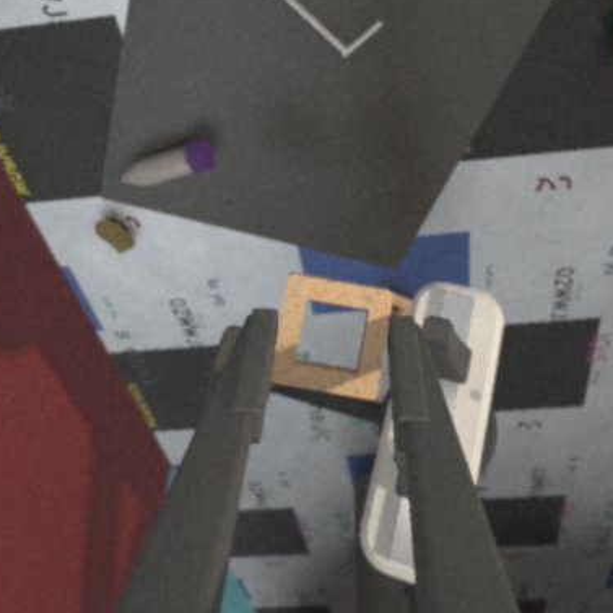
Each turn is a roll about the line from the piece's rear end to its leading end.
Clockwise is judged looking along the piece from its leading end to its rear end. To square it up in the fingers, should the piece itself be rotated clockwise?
Yes

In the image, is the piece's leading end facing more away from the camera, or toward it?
Away

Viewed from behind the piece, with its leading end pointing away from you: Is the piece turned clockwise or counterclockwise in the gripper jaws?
Clockwise
